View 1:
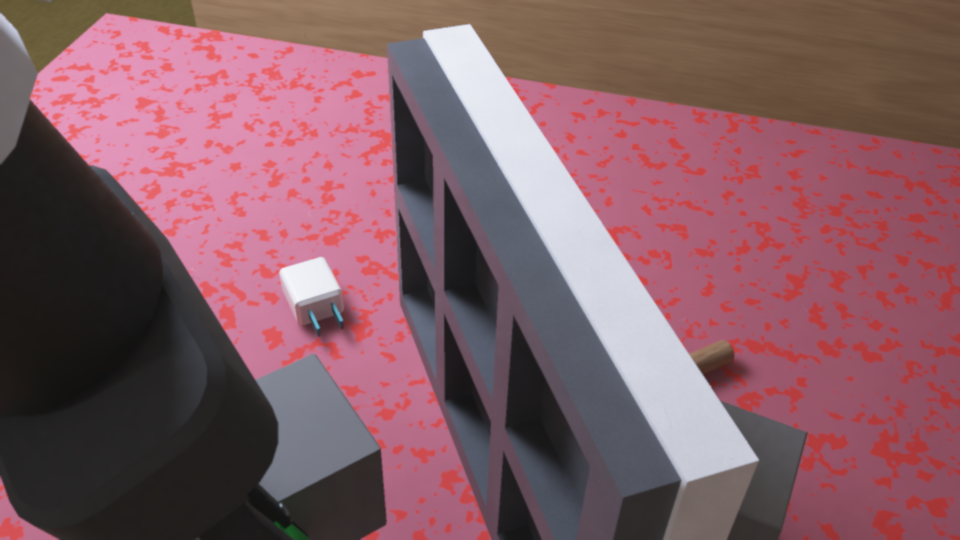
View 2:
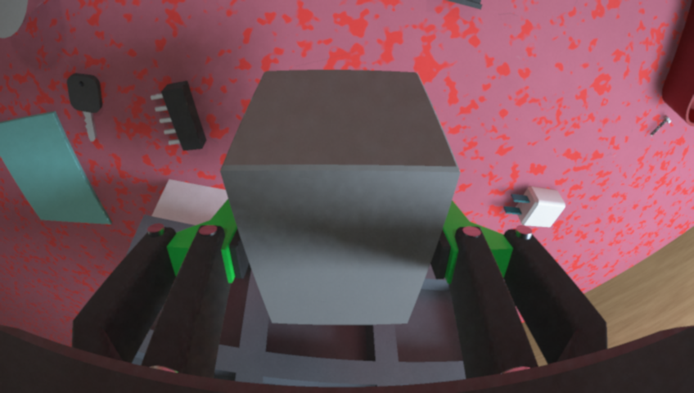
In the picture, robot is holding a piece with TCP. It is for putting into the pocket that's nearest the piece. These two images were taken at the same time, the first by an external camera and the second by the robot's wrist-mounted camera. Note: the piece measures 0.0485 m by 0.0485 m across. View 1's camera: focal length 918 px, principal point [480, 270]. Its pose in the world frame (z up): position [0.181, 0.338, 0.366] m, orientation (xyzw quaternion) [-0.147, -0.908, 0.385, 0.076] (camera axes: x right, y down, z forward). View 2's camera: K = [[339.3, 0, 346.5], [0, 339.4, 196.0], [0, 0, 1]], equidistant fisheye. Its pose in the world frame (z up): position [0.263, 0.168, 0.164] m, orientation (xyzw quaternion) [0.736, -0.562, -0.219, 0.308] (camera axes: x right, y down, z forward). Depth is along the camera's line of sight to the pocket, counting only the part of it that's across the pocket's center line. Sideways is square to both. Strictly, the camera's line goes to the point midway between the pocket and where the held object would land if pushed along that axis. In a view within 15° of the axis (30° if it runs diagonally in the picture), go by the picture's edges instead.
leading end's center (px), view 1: [352, 438]
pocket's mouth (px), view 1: [465, 410]
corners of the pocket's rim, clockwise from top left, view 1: [444, 313], [491, 421], [486, 506], [444, 400]
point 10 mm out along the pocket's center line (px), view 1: [440, 416]
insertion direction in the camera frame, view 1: [0.95, -0.21, 0.25]
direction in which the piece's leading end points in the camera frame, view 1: [0.83, -0.37, 0.41]
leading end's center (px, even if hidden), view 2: [339, 269]
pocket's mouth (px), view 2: [322, 308]
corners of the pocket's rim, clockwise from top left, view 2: [275, 258], [369, 272], [375, 361], [265, 351]
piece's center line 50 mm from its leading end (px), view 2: [340, 172]
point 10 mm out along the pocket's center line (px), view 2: [327, 300]
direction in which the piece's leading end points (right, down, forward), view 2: [-0.02, 0.72, 0.70]
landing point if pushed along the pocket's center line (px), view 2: [317, 316]
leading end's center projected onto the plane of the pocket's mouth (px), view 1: [467, 408]

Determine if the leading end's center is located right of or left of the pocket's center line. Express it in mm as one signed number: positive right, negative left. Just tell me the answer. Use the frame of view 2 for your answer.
-1.0

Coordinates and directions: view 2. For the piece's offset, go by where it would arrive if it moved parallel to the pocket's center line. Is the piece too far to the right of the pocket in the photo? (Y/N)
N

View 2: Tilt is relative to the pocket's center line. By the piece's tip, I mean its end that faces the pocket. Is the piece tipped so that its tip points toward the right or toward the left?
Its tip points toward the right.

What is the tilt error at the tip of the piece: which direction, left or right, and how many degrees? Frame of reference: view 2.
Right, 14°

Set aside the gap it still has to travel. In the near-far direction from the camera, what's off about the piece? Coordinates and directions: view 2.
It's too near the camera.

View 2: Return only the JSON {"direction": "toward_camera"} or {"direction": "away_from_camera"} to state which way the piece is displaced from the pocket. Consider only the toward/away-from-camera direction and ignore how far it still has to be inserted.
{"direction": "toward_camera"}

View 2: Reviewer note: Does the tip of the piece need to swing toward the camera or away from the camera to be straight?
The tip needs to swing 5° toward the camera.

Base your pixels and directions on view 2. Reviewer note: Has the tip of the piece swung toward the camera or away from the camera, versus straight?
The tip has swung 5° away from the camera.
